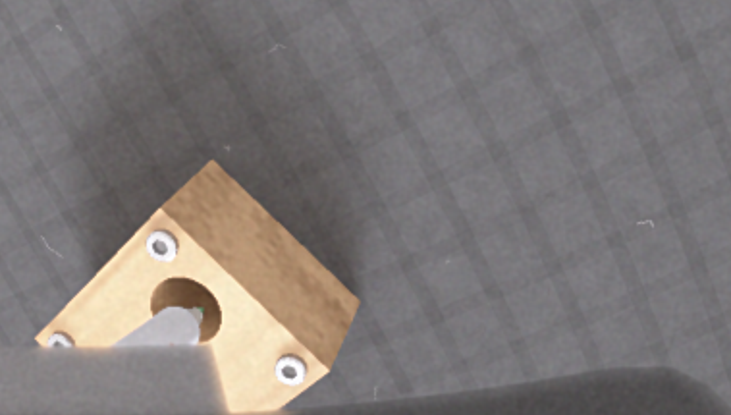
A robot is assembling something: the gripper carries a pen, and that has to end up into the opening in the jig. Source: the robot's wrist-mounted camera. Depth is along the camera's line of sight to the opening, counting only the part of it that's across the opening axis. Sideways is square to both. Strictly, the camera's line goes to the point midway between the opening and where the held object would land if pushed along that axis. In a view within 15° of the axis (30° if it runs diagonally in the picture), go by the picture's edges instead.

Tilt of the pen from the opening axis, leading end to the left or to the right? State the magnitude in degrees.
7° right
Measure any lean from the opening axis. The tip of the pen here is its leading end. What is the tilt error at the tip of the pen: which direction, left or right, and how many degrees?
Right, 7°
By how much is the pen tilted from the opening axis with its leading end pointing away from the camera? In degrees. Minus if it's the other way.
9
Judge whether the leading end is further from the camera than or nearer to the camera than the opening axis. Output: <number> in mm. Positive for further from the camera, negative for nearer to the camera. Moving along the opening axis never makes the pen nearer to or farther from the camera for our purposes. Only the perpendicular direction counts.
-9.4
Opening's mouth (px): (185, 311)
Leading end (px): (201, 310)
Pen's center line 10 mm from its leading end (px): (180, 326)
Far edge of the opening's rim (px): (166, 334)
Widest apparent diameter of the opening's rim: 77 px
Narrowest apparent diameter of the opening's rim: 62 px
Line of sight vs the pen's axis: 29°
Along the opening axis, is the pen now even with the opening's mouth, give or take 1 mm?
No
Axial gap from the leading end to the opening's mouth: 8.9 mm
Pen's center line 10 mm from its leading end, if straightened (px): (181, 336)
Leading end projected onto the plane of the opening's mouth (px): (218, 289)
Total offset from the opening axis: 9.7 mm
